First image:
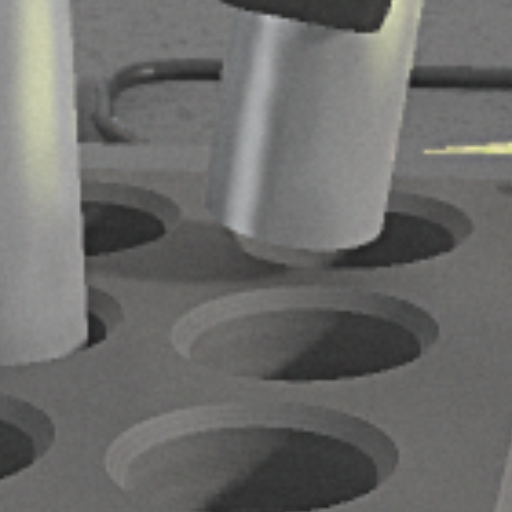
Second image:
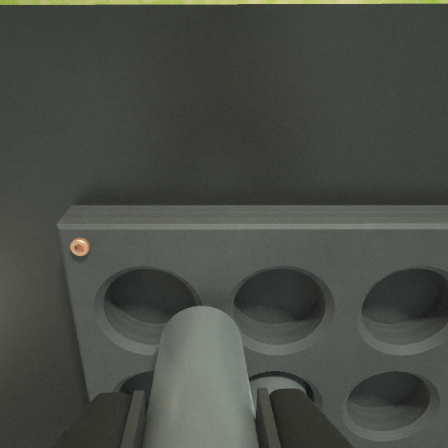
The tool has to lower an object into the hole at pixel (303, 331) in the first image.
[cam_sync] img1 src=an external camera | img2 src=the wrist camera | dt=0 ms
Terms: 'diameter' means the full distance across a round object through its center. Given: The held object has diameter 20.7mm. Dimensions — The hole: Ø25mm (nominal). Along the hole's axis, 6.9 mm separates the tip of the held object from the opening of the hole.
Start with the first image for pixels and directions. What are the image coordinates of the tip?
(292, 210)

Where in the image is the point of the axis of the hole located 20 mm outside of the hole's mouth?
(297, 157)

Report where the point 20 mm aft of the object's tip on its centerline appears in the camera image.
(318, 49)

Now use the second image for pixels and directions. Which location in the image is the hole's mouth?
(279, 313)

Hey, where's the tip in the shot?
(201, 343)

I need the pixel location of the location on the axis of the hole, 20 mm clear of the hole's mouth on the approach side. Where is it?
(289, 368)

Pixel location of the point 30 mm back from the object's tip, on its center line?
(200, 427)

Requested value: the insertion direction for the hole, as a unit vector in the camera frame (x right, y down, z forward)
[0.00, -0.42, 0.91]

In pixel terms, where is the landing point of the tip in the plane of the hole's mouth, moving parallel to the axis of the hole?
(202, 325)

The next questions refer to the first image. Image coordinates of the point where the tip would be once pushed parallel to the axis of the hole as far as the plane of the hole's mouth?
(294, 266)

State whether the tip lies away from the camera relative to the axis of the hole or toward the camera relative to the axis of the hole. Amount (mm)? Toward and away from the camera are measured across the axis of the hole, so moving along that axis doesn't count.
Away, 21.0 mm

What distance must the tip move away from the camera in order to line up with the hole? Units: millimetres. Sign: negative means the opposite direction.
-21.0

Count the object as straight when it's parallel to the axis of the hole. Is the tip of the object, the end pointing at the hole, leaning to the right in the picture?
No

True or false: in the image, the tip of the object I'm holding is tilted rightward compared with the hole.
False

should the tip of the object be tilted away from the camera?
no

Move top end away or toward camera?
away
